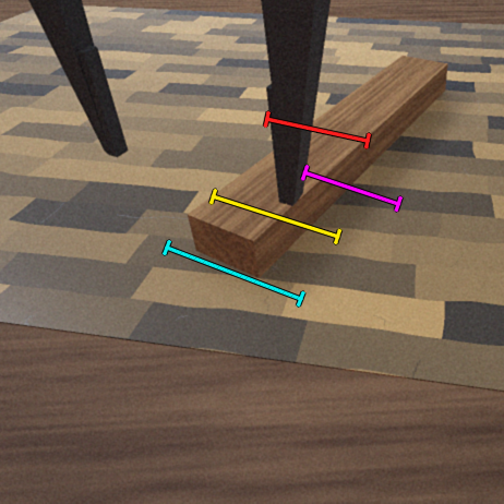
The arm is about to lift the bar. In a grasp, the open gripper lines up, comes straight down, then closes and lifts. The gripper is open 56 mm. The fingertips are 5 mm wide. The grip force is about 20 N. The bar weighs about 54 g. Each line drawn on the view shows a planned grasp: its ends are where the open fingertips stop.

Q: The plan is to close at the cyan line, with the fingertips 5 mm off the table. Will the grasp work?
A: No
